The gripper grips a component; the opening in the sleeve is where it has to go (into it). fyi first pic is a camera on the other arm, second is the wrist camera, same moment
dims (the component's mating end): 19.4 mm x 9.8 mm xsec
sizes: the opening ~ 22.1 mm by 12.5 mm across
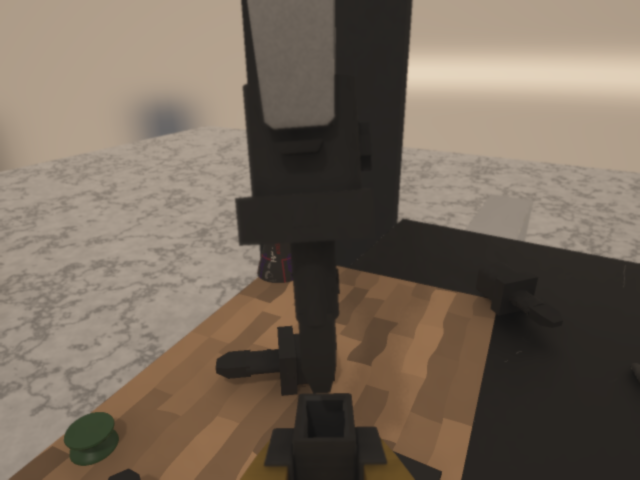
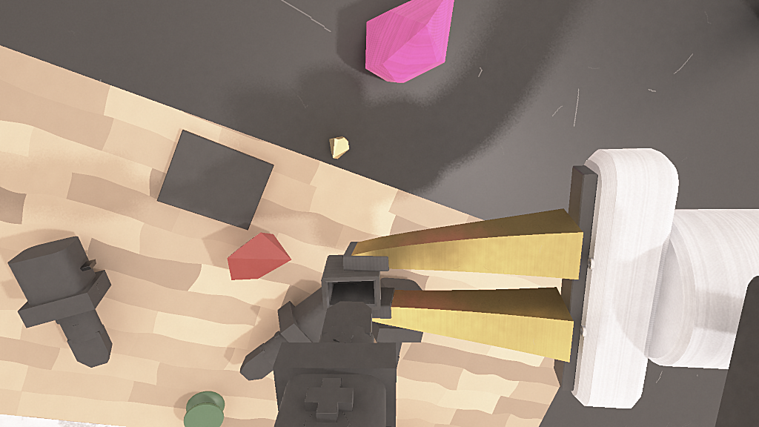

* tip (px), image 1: (322, 385)
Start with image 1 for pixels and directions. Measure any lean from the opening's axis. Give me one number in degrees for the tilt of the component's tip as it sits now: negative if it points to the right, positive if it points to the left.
-2°
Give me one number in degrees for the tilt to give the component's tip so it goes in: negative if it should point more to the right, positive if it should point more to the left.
+2°
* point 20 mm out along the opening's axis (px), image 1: (323, 354)
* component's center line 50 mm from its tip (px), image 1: (311, 224)
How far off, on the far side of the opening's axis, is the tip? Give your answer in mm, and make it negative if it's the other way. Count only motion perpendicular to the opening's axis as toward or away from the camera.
-0.7
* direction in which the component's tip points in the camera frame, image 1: [0.07, 0.99, 0.12]
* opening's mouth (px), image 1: (324, 415)
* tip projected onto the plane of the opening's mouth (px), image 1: (323, 416)
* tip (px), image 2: (351, 306)
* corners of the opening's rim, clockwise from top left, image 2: (327, 283), (373, 281), (374, 304), (329, 306)
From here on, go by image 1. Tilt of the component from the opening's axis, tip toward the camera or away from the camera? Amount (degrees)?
toward, 1°
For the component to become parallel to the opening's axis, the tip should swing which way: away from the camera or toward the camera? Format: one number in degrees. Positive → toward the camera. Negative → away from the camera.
-1
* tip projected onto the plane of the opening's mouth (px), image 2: (352, 294)
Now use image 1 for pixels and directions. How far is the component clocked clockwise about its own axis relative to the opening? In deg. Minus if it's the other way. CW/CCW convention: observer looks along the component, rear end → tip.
+2
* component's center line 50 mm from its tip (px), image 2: (339, 388)
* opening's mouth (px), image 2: (351, 294)
